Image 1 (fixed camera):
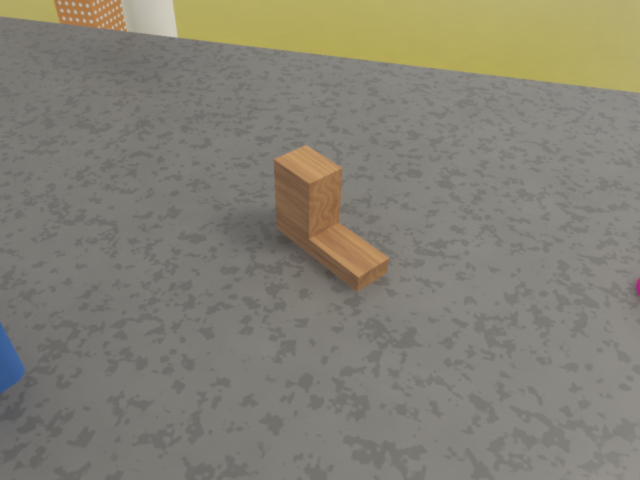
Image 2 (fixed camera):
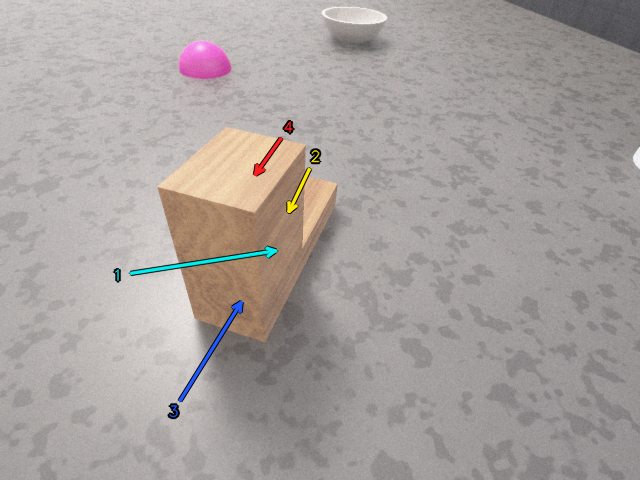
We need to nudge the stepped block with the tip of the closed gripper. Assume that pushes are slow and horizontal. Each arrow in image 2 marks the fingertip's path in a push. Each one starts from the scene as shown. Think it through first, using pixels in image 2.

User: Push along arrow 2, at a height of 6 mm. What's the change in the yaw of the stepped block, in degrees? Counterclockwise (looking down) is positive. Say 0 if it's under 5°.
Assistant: Center of mass: (259, 232)
Path: (309, 169) to (289, 211)
The line of the push goes through the center of mass.
That leaves almost no lever to turn it.
Answer: 0

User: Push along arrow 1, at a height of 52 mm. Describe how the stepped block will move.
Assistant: Center of mass: (259, 232)
Path: (131, 273) to (275, 250)
Looking along the push, its line passes 35 mm right of the center of mass.
Pushing on the right turns it counterclockwise.
Answer: It slides, and turns counterclockwise by about 15° (seen from above).
